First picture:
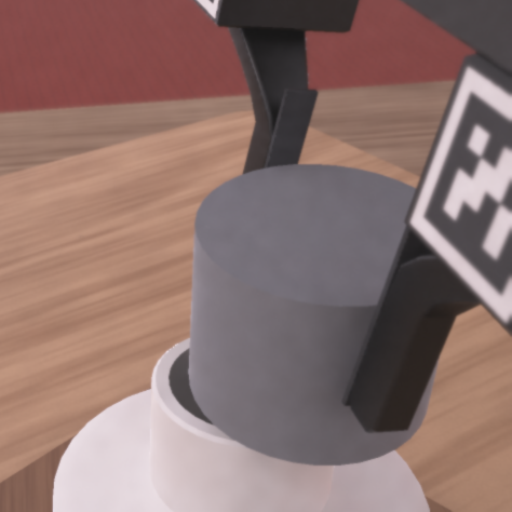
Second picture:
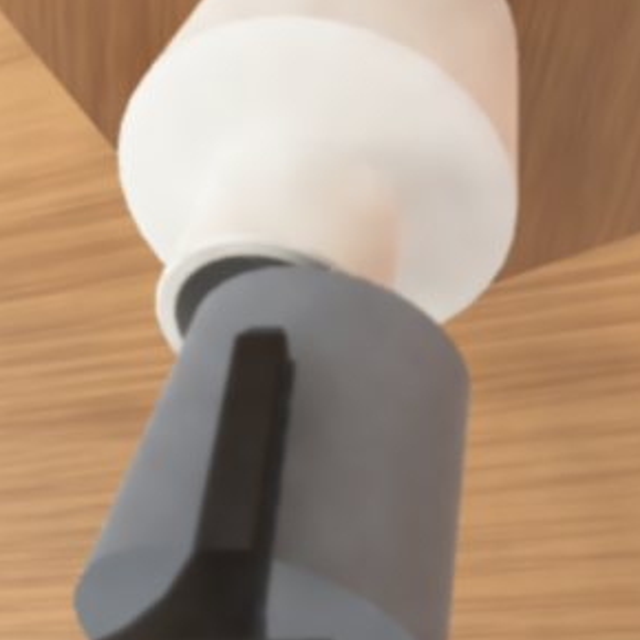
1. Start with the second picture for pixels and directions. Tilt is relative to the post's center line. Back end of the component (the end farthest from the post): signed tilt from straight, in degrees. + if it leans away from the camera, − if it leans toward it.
4°
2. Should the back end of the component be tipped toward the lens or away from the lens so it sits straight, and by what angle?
Toward the lens, 4°
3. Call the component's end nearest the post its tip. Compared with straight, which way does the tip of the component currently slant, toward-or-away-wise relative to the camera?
Toward the camera
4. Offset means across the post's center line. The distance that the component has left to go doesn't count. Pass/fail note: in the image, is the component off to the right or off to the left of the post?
Off to the right
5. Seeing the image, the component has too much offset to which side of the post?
The right
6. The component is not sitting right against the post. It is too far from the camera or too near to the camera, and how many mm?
Too far from the camera, by 1.2 mm.
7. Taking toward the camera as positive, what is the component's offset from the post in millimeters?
-1.2 mm
